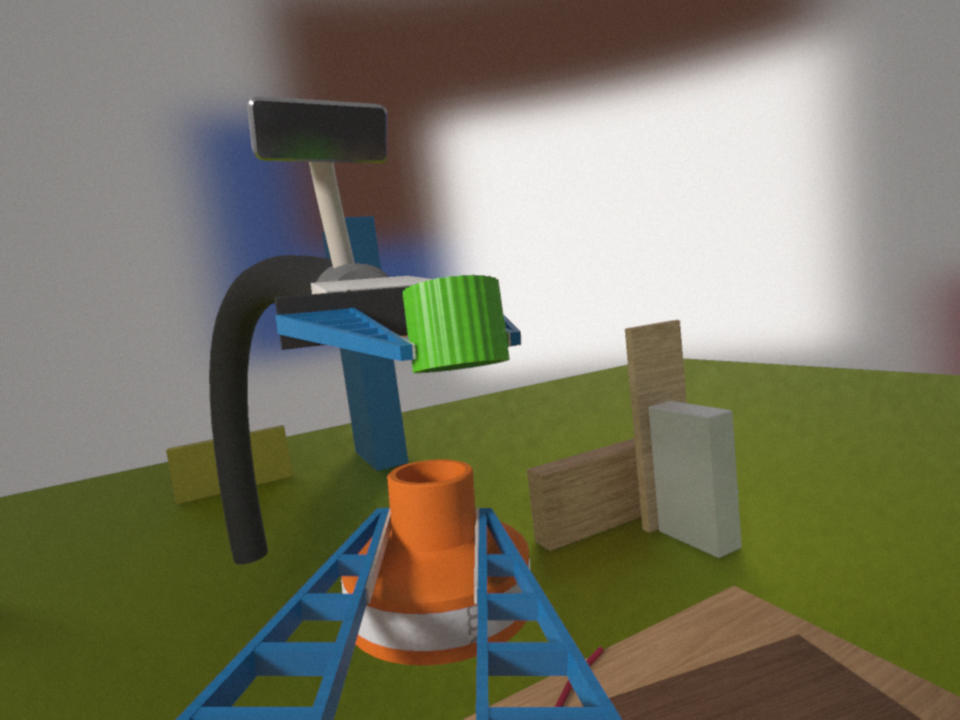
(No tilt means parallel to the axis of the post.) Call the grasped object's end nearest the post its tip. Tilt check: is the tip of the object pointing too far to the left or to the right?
right

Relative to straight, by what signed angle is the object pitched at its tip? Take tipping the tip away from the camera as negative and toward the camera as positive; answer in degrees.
+10°

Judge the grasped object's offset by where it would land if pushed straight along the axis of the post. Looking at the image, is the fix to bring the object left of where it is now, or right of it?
The fix is to bring it left.

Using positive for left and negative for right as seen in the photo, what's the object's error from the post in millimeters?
-12 mm

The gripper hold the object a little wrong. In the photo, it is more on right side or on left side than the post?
Right side

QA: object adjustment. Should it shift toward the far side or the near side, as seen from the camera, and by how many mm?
Near side, 12 mm

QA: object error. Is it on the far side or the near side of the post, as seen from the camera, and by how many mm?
Far side, 12 mm

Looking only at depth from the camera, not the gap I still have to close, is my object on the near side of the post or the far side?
It's on the far side.
